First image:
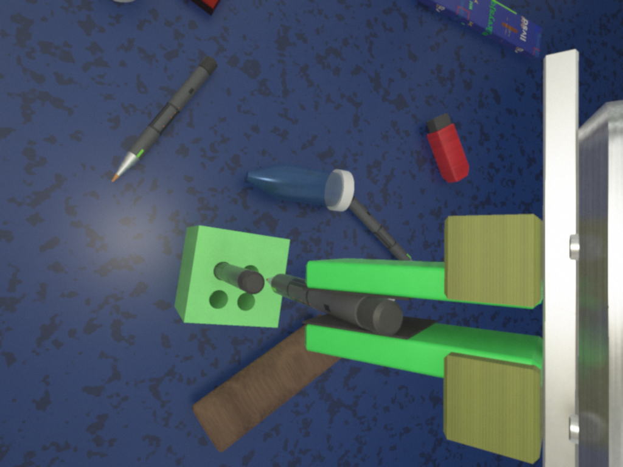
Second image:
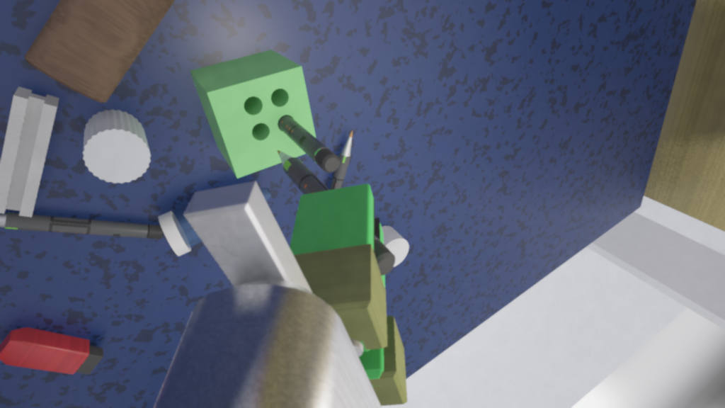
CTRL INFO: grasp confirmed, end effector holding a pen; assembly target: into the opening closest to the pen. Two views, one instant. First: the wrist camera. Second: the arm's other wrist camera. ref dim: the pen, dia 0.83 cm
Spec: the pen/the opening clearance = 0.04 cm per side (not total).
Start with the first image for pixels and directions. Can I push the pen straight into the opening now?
Yes. It's lined up and straight, so slide it straight in.
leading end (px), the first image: (266, 279)
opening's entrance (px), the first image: (250, 274)
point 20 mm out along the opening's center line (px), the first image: (262, 278)
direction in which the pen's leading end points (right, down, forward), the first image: [-0.42, 0.01, 0.91]
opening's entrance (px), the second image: (260, 131)
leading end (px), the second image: (278, 150)
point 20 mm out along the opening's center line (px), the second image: (273, 146)
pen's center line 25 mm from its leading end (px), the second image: (298, 173)
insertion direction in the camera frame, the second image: [-0.48, -0.47, 0.74]
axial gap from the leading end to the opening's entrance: 26.2 mm
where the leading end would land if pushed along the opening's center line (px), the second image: (260, 131)
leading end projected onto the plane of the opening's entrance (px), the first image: (250, 274)

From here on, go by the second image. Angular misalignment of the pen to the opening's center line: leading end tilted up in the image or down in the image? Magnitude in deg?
0°
